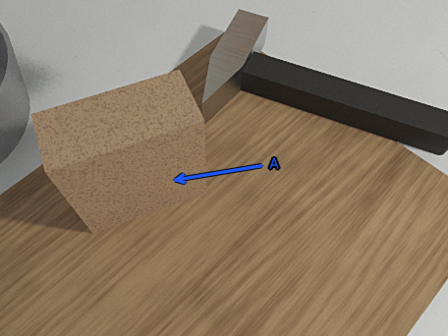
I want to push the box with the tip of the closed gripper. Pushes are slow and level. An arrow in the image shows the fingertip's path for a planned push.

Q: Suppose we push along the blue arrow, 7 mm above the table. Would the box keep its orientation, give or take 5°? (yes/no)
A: yes
